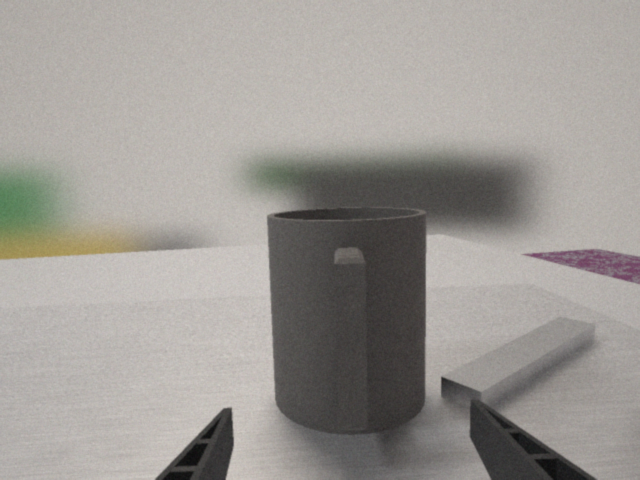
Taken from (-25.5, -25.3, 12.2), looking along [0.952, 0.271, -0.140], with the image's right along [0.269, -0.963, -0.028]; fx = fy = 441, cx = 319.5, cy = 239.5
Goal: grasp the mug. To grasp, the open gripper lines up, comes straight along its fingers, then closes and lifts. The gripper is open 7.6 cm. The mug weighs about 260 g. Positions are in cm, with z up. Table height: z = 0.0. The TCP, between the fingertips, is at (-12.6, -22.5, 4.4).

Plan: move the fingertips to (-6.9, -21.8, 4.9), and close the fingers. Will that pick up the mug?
Yes.
